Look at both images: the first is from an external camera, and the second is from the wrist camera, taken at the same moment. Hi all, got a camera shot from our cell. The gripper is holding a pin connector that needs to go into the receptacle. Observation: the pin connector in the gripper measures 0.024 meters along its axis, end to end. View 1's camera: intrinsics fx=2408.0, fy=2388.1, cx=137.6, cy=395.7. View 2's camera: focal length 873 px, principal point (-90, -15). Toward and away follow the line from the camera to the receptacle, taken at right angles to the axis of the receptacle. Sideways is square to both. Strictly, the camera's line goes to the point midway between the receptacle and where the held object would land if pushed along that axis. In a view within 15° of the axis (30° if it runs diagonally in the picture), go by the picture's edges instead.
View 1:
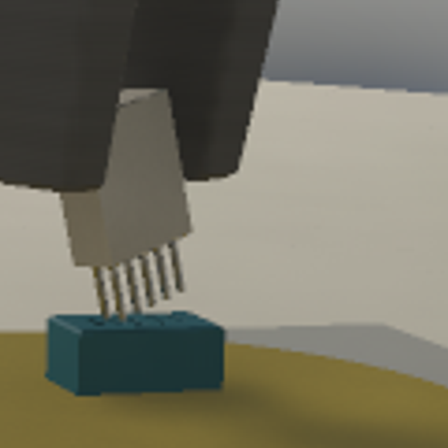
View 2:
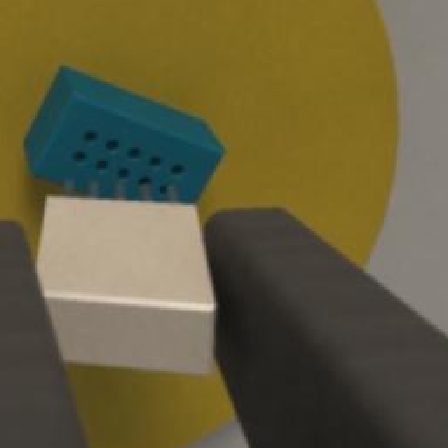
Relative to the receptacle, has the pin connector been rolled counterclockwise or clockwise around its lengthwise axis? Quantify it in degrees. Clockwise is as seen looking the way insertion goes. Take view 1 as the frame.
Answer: 25° counterclockwise
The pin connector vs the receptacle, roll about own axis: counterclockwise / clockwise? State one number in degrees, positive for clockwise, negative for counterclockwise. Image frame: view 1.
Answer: -25
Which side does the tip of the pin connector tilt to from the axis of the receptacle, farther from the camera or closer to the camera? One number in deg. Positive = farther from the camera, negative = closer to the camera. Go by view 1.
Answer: 6
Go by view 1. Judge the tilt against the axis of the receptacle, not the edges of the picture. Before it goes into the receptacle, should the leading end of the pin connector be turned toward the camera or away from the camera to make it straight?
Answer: toward
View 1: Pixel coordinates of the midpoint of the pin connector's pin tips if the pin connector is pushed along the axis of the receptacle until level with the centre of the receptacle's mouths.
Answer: (143, 325)
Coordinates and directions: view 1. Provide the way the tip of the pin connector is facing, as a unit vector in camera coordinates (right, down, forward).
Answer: [0.18, 0.94, 0.30]
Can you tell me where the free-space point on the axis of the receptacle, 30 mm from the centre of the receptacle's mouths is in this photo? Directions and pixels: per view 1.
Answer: (146, 60)
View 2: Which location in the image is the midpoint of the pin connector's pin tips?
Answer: (119, 198)
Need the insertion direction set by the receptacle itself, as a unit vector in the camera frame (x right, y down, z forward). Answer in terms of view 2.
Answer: [0.00, -0.30, 0.95]
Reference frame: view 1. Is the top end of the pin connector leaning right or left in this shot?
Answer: Left.
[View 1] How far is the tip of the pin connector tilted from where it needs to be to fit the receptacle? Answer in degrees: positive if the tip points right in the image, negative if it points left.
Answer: +12°
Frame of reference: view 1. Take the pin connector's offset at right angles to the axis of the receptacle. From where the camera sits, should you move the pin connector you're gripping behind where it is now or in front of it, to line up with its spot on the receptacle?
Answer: Behind
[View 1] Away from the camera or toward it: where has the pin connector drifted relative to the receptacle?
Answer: Toward it
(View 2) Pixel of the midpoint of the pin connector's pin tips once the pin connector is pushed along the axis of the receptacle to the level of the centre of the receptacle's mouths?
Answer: (114, 186)
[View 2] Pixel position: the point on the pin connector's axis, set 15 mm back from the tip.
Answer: (120, 275)
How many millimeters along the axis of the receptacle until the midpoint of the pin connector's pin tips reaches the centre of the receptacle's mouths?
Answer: 2.4 mm
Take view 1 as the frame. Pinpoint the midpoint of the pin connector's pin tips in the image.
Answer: (144, 304)
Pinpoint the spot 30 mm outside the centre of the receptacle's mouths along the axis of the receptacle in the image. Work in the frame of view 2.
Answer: (228, 371)
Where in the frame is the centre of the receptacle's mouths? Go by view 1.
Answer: (136, 320)
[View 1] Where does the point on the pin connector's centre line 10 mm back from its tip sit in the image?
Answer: (128, 221)
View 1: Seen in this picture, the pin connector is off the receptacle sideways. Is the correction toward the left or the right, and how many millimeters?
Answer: Toward the left, 0.8 mm
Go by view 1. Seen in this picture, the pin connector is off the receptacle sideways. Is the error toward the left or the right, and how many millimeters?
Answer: Toward the right, 0.8 mm
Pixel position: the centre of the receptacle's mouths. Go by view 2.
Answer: (128, 164)
